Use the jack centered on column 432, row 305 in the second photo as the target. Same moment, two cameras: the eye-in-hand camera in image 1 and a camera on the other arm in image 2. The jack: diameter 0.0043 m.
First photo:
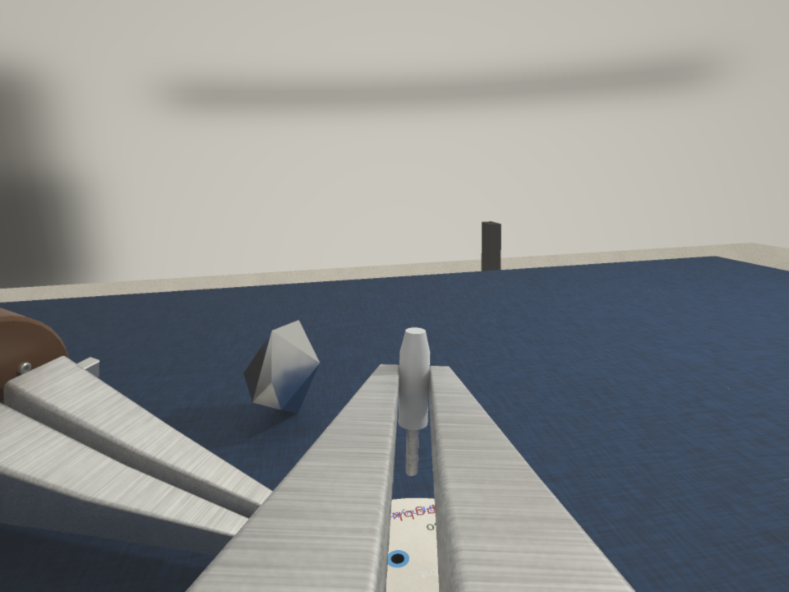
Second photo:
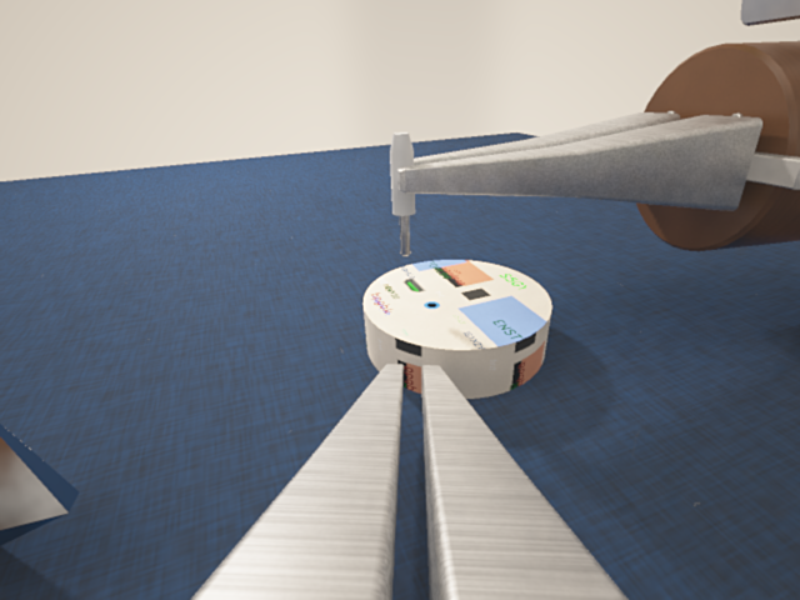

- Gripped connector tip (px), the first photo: (411, 473)
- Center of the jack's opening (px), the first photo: (397, 558)
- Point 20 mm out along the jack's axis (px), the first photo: (395, 502)
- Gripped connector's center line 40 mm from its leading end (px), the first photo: (414, 356)
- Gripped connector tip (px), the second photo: (405, 254)
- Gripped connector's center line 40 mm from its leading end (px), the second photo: (401, 156)
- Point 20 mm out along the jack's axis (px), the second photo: (432, 263)
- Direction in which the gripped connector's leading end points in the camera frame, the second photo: [0.04, 0.90, 0.43]
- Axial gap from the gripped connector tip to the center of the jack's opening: 2.31 cm
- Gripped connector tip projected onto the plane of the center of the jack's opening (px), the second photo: (407, 302)
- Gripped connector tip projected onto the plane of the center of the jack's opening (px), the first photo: (413, 535)
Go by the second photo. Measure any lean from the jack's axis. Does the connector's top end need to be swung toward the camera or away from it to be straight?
The top end needs to be swung toward the camera.
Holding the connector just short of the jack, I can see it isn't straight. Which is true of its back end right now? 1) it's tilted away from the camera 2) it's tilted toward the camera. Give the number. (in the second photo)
1
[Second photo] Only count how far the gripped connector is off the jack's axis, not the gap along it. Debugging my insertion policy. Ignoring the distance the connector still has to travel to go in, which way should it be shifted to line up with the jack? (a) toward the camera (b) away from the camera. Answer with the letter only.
a
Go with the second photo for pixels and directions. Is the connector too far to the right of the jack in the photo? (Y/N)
N
